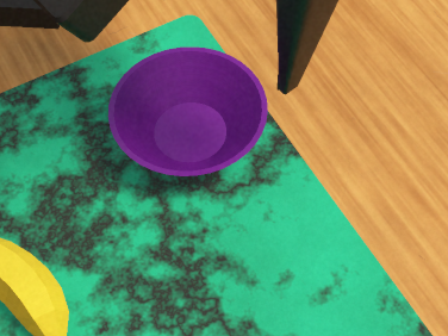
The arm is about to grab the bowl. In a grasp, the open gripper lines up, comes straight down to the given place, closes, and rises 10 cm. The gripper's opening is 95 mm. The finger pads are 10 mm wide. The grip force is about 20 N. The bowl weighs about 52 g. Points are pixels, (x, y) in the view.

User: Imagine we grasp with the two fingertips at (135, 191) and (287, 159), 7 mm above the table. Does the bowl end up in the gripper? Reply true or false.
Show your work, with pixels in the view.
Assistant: Way in: clear.
The fingers overlap it by 22 mm from their tips.
They only catch its edge, so the first finger pushes it aside.
Answer: false
